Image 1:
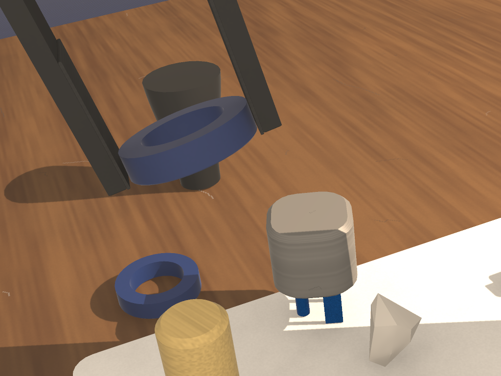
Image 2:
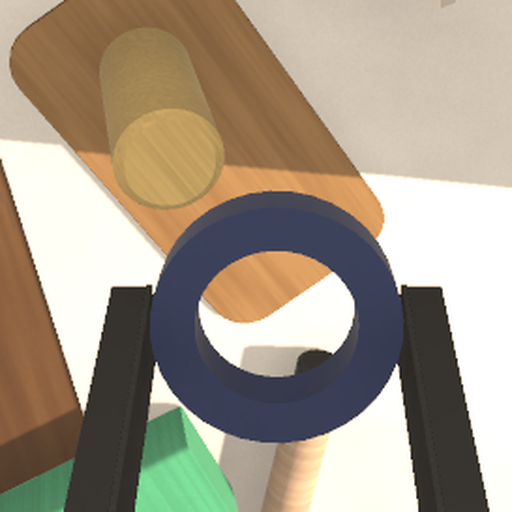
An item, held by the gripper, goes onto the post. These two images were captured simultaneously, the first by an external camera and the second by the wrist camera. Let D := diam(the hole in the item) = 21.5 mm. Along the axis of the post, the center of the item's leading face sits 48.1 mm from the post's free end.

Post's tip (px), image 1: [190, 318]
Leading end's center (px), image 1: [193, 152]
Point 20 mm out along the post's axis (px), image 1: [177, 257]
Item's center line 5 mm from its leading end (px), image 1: [185, 134]
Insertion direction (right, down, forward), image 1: [0.13, 0.86, 0.49]
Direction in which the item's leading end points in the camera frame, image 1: [0.36, 0.87, 0.33]
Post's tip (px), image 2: [170, 165]
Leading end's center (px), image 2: [276, 305]
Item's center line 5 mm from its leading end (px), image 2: [276, 321]
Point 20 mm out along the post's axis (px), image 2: [184, 219]
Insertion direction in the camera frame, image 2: [-0.21, -0.38, 0.90]
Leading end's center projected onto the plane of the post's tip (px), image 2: [220, 154]
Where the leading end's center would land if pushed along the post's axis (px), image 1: [222, 308]
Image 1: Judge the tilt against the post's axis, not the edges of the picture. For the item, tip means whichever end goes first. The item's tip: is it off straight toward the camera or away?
Toward, by 11°.
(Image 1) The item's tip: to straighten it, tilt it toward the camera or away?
Away, by 11°.
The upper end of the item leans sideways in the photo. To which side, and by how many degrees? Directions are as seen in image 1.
Left, 12°
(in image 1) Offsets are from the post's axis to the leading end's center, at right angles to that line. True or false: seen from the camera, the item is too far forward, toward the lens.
False
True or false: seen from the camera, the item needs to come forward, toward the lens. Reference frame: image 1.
True
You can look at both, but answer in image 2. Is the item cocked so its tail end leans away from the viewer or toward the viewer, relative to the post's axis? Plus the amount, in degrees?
Toward, 13 deg
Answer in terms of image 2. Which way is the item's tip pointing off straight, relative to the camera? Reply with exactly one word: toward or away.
away
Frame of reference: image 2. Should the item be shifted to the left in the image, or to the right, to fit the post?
It should be shifted to the left.
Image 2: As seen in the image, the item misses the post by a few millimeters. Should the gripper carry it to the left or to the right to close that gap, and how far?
To the left, 9.2 mm
